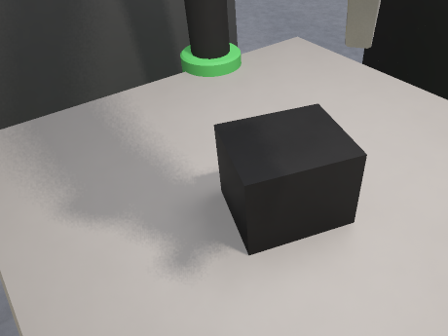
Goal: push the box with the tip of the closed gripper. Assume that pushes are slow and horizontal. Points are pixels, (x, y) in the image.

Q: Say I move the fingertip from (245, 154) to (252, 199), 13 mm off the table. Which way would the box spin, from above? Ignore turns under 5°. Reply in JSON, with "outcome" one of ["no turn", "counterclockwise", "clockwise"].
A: {"outcome": "counterclockwise"}
